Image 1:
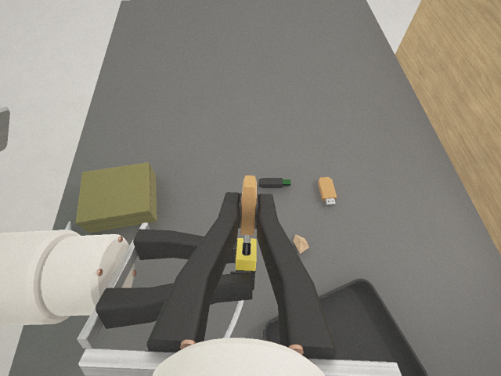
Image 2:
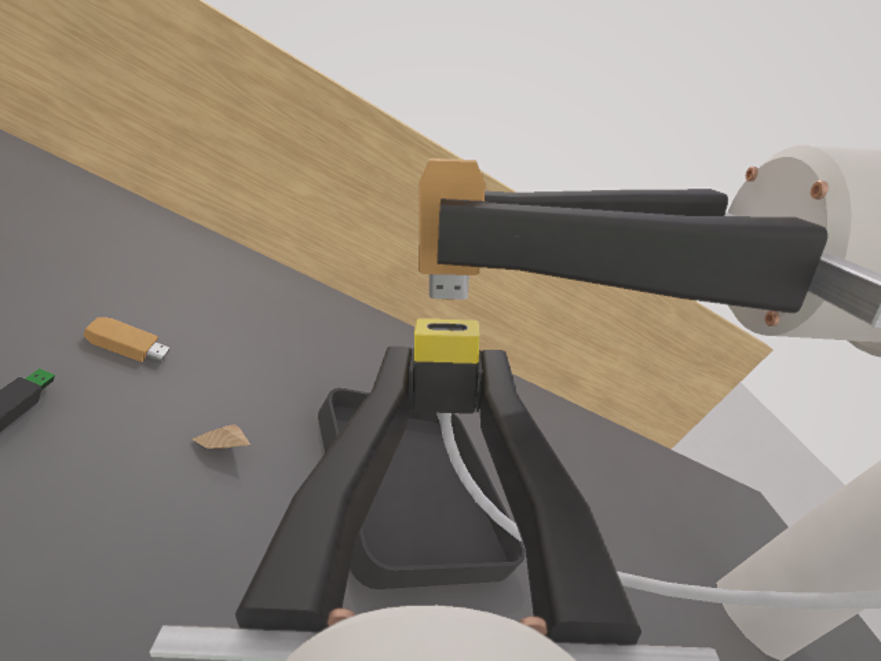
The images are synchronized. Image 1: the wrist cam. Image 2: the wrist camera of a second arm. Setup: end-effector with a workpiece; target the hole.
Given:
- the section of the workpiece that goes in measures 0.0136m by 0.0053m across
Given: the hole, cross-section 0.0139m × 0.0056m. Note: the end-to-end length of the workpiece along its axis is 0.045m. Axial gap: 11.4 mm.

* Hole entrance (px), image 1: (246, 248)
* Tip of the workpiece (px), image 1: (247, 236)
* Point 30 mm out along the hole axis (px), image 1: (248, 215)
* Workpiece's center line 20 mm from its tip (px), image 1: (248, 213)
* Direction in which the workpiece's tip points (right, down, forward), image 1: [-0.04, 0.85, 0.52]
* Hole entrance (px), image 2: (447, 326)
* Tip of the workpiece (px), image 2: (448, 296)
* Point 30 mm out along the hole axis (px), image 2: (450, 244)
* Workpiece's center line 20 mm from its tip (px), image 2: (450, 239)
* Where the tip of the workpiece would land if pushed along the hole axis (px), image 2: (447, 326)
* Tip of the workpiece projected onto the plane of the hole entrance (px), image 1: (246, 248)
